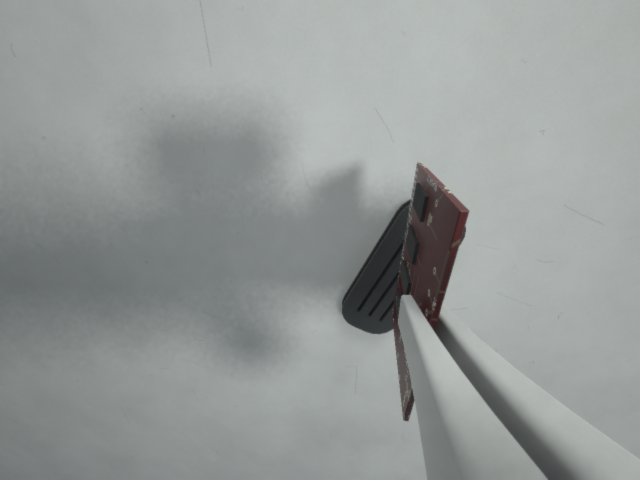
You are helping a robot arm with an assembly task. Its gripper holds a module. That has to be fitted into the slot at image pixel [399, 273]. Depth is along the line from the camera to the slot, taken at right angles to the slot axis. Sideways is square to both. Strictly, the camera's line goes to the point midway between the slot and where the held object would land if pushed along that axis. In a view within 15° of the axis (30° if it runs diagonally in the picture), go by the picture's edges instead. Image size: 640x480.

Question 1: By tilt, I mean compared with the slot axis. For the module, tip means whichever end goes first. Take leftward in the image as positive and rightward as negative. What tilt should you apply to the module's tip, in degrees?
6.1°
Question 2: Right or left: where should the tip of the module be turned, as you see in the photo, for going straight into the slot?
left
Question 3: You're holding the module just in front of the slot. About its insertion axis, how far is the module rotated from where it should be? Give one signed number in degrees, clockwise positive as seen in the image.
-24.5°
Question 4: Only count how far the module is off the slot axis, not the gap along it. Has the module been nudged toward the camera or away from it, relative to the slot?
Toward it
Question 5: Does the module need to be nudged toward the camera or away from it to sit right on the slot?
Away from it
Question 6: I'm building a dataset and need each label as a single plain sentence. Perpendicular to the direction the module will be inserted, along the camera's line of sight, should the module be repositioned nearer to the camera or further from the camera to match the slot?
It should be repositioned further from the camera.
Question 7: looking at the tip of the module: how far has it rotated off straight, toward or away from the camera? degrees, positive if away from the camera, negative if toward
-1.9°
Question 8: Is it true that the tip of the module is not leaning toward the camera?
No
